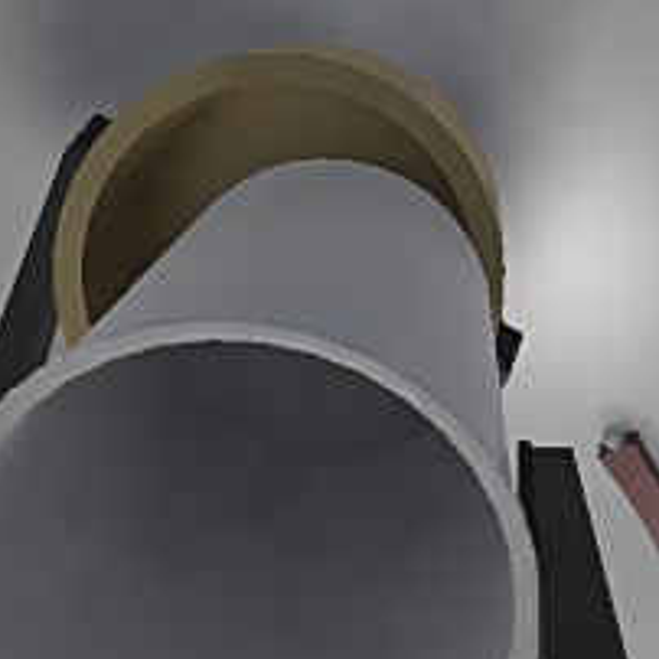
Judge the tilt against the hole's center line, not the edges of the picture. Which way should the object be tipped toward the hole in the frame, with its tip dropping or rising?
dropping
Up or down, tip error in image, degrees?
Up 6°
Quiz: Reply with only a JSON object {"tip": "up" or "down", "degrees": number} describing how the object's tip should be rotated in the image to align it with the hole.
{"tip": "down", "degrees": 6}
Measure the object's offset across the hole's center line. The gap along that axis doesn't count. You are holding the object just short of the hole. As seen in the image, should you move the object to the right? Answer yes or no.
No
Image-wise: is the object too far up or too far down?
Too far down
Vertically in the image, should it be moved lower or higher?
Higher
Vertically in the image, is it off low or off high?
Low
